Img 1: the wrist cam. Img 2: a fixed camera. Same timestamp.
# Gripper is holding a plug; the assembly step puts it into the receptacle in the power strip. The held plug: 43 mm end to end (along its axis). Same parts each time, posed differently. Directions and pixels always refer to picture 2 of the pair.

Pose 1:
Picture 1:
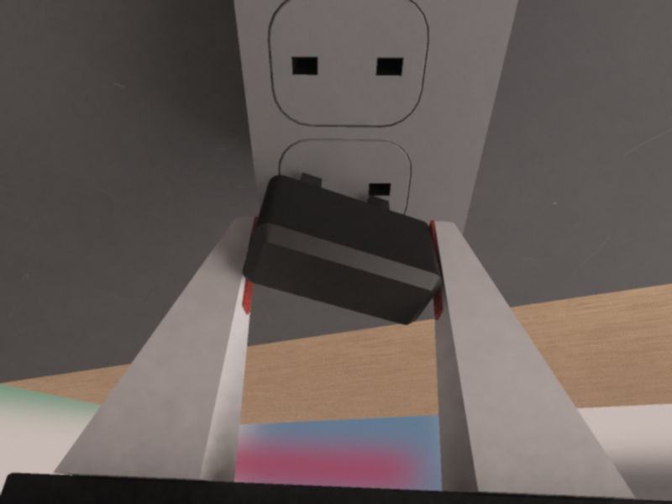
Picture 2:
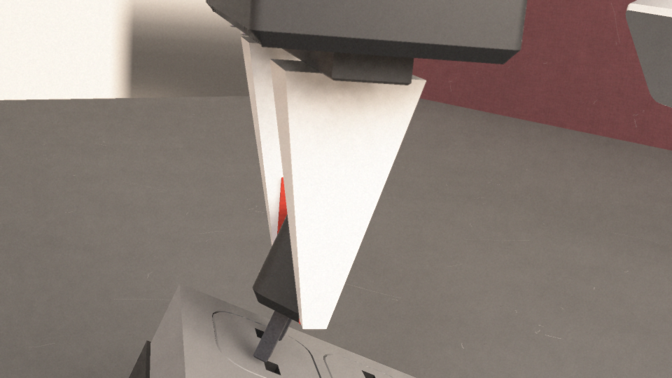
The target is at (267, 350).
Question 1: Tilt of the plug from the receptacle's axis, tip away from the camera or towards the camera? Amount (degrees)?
0 degrees
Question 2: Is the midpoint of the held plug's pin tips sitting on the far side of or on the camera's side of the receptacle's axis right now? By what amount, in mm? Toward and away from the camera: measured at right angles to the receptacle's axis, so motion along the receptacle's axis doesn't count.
0.0 mm
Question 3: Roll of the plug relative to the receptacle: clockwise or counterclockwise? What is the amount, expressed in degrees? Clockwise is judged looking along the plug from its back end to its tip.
Clockwise, 20 degrees
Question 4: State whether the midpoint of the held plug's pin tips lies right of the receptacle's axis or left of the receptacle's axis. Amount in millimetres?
Left, 0.1 mm

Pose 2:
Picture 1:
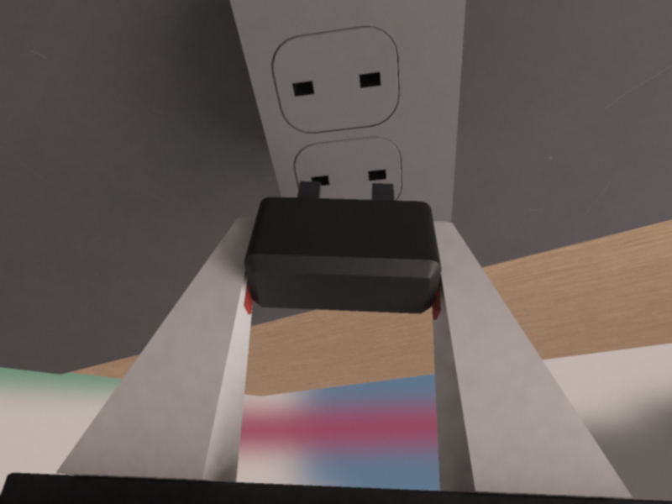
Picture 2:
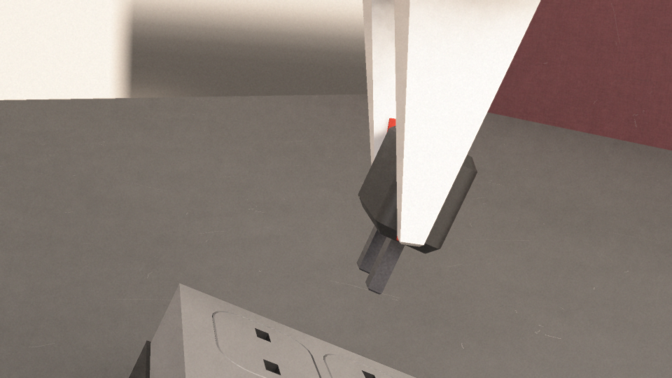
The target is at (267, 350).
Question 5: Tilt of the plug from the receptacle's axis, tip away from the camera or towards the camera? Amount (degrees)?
Towards, 1 degree
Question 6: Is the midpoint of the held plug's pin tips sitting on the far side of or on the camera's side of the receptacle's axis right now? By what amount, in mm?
Far side, 4.2 mm
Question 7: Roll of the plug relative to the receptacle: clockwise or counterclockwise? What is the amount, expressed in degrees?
Clockwise, 8 degrees
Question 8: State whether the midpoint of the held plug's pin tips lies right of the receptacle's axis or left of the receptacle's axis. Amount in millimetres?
Right, 16.0 mm

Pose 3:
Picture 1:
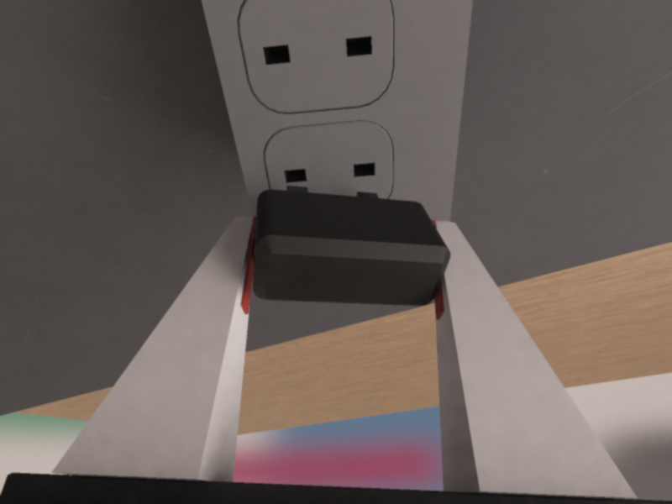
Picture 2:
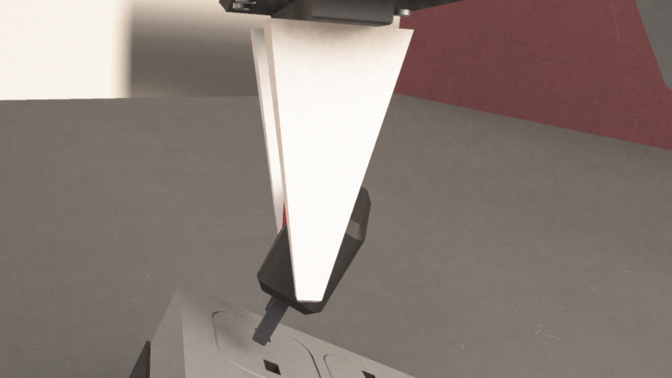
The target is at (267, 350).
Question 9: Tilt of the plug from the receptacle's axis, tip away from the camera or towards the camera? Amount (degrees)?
Away, 6 degrees
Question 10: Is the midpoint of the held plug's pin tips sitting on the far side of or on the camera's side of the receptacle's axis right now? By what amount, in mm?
Camera's side, 1.1 mm
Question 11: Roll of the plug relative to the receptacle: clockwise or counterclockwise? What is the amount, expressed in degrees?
Clockwise, 14 degrees
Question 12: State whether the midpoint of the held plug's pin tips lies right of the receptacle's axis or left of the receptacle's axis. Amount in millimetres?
Left, 3.6 mm
